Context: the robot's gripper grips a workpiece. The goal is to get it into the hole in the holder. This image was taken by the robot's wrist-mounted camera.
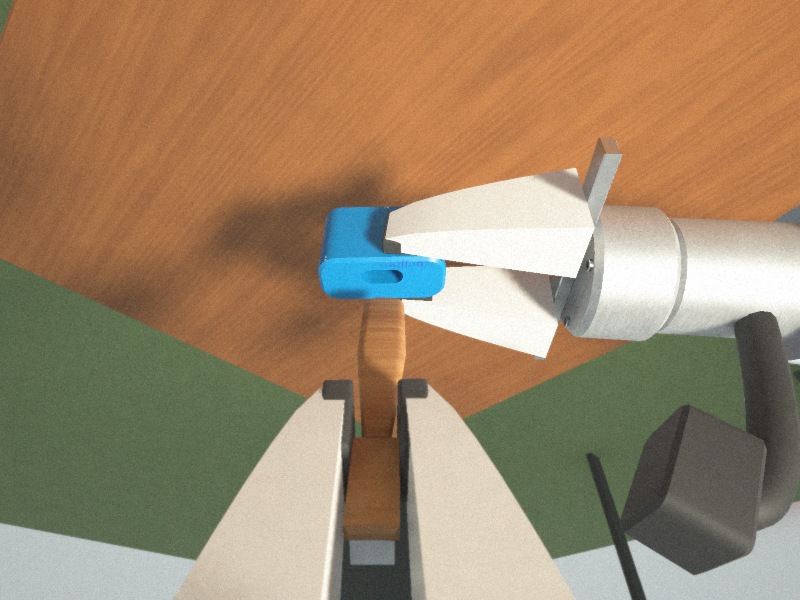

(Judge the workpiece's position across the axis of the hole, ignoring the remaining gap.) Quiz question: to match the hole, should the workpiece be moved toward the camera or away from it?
Away from it
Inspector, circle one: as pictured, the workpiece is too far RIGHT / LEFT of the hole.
Right
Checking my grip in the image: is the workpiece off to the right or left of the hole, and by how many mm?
Right, 1 mm
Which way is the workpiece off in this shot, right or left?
It's off to the right.
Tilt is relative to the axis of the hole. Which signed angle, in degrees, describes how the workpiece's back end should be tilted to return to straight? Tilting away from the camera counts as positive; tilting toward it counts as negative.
+21.7°
